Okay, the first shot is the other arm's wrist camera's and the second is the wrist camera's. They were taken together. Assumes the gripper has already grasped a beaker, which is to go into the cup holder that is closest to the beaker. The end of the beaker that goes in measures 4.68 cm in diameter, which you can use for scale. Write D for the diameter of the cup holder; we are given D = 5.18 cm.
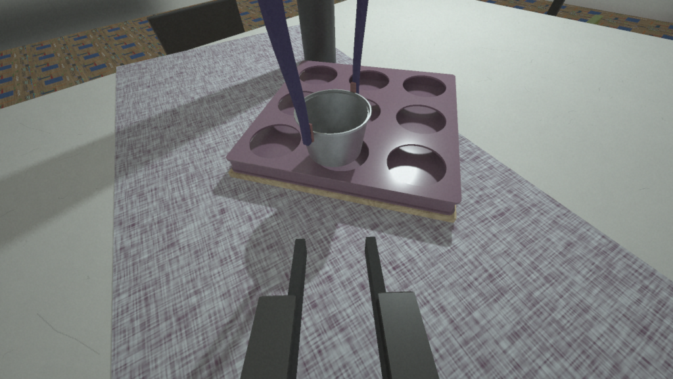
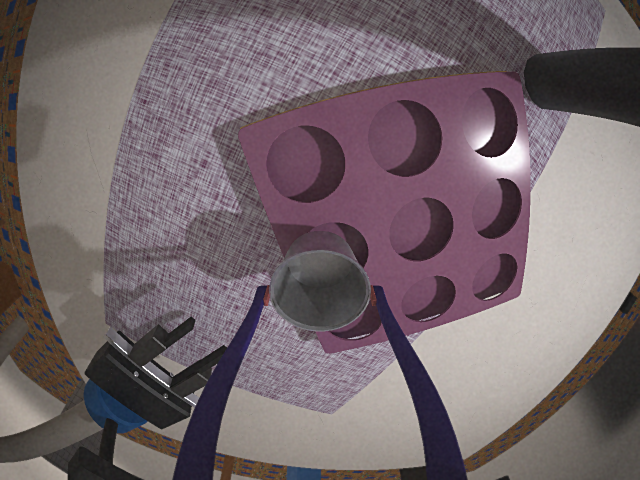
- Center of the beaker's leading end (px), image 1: [334, 148]
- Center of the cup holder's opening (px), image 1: [341, 151]
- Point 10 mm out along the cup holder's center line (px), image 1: [341, 142]
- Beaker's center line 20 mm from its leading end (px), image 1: [333, 129]
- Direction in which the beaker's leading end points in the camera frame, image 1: [0.03, 0.62, 0.78]
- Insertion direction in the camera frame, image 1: [0.03, 0.62, 0.78]
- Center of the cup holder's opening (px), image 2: [333, 254]
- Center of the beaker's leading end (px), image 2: [319, 261]
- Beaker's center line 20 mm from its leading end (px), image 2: [319, 277]
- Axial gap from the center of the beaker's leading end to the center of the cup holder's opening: 11.1 mm
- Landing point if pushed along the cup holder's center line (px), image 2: [319, 253]
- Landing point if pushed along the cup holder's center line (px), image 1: [335, 157]
